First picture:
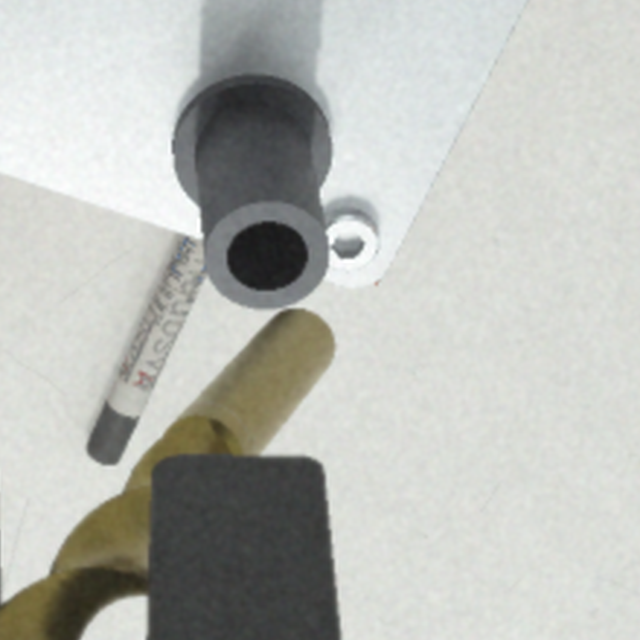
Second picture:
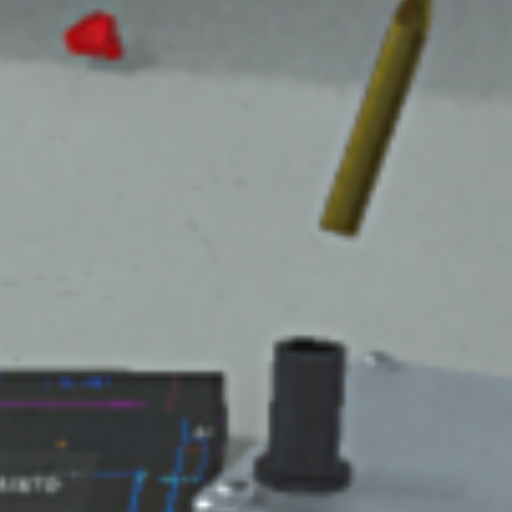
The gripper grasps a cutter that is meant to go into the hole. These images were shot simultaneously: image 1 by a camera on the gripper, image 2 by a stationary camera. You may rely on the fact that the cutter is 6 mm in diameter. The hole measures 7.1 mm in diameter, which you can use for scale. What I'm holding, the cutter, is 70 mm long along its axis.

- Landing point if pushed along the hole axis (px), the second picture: x=328, y=350
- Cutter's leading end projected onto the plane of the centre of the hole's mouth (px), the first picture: x=282, y=230
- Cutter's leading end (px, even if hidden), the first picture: x=299, y=342
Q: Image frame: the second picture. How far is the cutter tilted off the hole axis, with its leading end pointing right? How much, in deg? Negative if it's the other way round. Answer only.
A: -15
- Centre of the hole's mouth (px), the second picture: x=310, y=347
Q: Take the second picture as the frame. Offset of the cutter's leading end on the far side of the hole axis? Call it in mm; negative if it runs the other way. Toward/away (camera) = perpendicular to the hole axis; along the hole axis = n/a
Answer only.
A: -1.0
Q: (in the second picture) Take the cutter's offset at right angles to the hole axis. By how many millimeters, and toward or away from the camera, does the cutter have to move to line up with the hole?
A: 1.0 mm away from the camera.
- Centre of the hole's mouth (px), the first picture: x=267, y=256
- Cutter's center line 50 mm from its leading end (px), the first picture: x=119, y=552
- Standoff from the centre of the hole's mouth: 17.7 mm
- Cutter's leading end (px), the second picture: x=336, y=233
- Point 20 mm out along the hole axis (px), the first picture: x=286, y=386
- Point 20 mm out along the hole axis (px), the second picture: x=319, y=215
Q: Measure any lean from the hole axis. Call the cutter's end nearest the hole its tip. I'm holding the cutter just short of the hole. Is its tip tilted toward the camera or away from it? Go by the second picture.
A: Toward the camera.
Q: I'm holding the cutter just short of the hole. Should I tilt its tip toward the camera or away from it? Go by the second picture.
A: Away from the camera.
